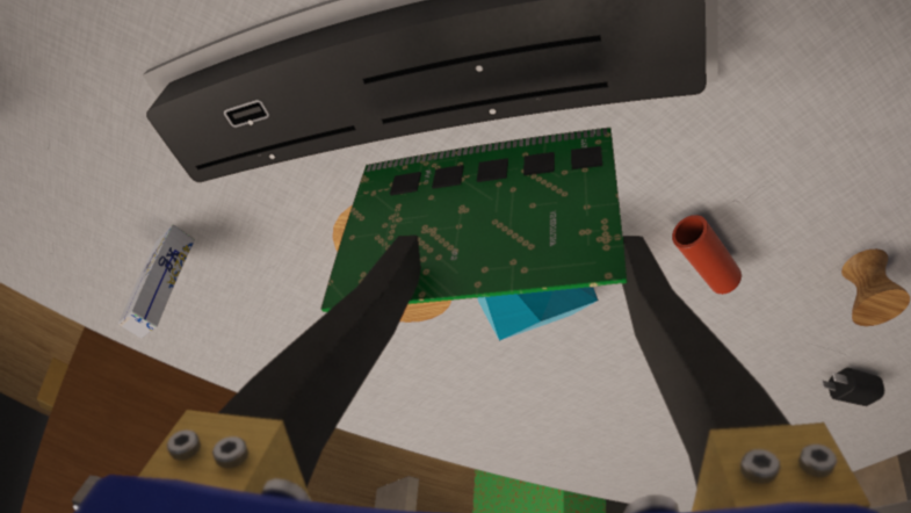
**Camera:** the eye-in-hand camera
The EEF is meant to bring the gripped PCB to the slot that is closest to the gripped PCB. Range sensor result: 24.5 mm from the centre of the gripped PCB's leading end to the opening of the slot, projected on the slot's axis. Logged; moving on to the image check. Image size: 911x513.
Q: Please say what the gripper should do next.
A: It's lined up and straight, so push it straight in.
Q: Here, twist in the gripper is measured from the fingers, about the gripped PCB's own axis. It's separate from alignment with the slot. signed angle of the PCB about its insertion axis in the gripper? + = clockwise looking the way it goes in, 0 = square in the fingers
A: -10.5°
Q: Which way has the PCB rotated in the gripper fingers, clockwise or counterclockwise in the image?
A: Counterclockwise
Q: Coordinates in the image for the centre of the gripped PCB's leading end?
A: (482, 145)
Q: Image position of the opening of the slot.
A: (489, 101)
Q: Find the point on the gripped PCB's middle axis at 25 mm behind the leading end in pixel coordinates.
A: (474, 201)
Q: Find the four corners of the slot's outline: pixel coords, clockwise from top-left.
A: (384, 119), (603, 82), (604, 87), (386, 123)
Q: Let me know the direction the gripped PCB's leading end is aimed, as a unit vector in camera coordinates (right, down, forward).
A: [0.00, -0.79, 0.61]
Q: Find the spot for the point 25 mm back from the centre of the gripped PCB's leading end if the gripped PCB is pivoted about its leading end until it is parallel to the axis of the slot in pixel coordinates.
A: (474, 201)
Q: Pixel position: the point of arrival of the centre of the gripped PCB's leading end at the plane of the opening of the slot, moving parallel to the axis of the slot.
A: (489, 101)
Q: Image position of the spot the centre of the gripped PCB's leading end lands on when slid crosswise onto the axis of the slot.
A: (483, 146)
